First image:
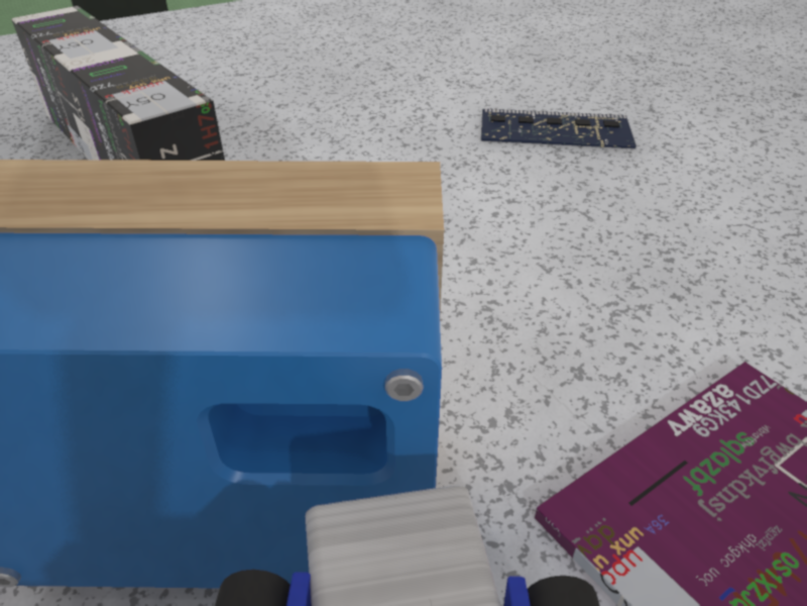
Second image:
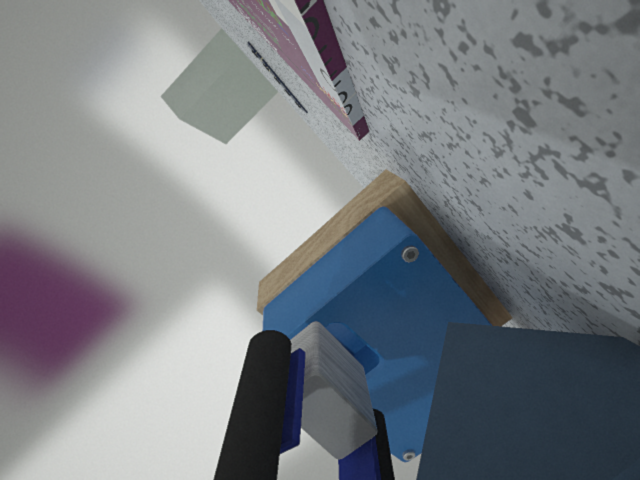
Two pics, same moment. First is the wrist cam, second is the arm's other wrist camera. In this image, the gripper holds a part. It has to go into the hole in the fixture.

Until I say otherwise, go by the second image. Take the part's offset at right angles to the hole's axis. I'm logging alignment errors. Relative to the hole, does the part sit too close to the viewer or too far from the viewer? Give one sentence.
It sits too close to the viewer.
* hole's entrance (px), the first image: (299, 447)
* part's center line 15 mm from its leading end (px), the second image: (326, 391)
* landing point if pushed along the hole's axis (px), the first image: (389, 455)
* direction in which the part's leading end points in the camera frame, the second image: [-0.01, -0.25, 0.97]
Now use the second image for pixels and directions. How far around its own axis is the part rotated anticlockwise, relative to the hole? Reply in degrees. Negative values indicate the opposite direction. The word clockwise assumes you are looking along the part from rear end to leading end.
-1
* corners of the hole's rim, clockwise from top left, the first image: (200, 409), (385, 410), (387, 481), (222, 479)
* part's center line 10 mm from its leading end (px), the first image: (398, 583)
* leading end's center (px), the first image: (387, 519)
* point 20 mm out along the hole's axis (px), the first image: (280, 564)
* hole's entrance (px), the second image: (343, 358)
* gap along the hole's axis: 12 mm
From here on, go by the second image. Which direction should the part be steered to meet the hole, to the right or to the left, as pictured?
It should be steered to the right.
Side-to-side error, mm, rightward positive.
-6 mm
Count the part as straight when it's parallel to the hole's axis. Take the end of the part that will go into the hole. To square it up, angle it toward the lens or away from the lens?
Toward the lens
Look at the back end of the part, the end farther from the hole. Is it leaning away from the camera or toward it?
Toward it
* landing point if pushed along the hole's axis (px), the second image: (320, 332)
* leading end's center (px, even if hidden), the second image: (325, 357)
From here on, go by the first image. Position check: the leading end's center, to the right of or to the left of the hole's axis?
right
